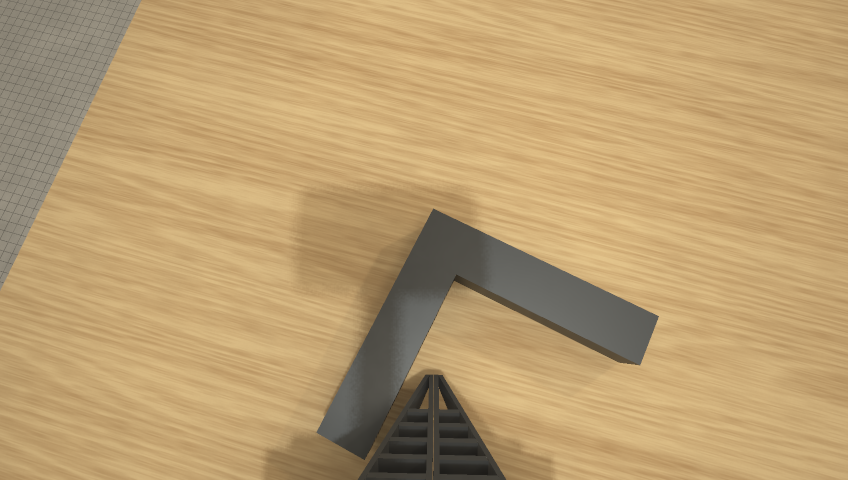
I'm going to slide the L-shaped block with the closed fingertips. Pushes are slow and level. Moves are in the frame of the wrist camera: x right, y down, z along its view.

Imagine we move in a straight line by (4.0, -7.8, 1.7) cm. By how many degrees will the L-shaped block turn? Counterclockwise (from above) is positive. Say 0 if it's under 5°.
0

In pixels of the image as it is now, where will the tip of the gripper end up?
(521, 196)
